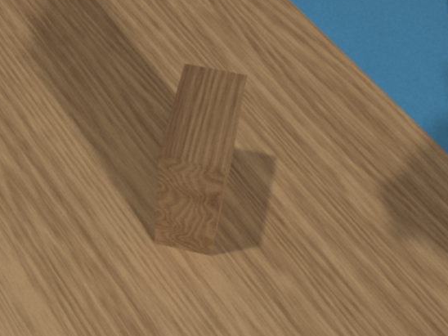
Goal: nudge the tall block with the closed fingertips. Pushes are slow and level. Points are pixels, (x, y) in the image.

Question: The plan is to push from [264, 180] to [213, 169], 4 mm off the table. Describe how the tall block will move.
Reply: It slides, and turns counterclockwise by about 20° (seen from above).
